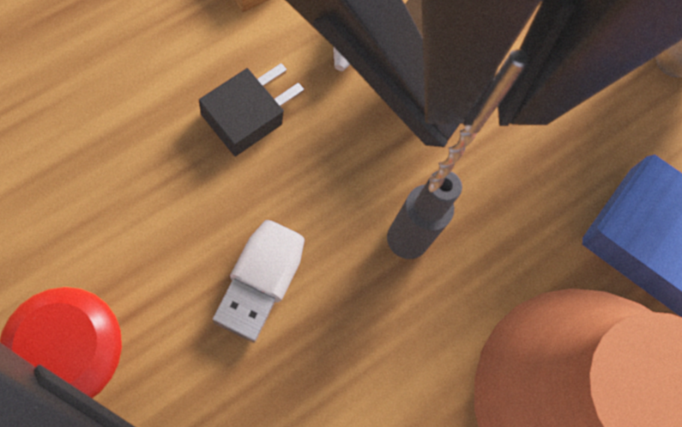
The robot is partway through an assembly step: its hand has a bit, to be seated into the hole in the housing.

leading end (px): (432, 185)
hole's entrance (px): (445, 185)
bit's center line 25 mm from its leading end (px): (464, 138)
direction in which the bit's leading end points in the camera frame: [-0.05, 0.37, 0.93]
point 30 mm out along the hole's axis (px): (486, 126)
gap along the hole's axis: 1.2 mm
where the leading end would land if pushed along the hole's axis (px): (431, 187)
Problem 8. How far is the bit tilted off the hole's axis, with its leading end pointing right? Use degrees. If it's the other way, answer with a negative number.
0
